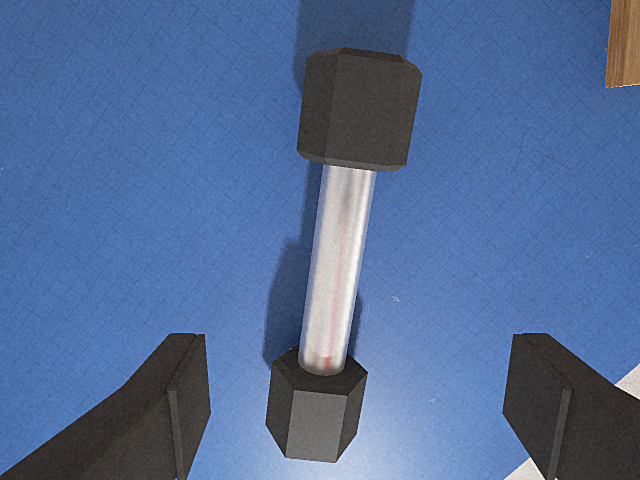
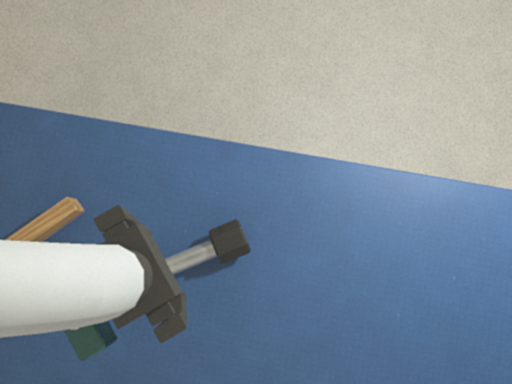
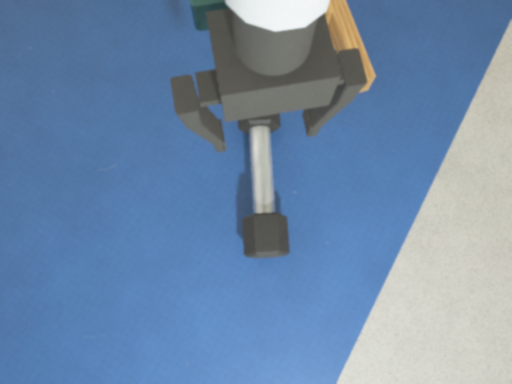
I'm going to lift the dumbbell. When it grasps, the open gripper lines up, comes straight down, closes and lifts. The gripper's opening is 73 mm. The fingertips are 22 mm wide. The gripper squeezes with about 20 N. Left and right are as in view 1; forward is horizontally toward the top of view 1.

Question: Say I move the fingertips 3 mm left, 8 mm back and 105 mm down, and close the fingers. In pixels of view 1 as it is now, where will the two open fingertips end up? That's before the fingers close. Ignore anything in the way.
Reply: [258, 265] and [406, 265]

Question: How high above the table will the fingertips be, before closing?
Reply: 14 mm

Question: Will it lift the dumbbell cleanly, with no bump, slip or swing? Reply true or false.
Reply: true
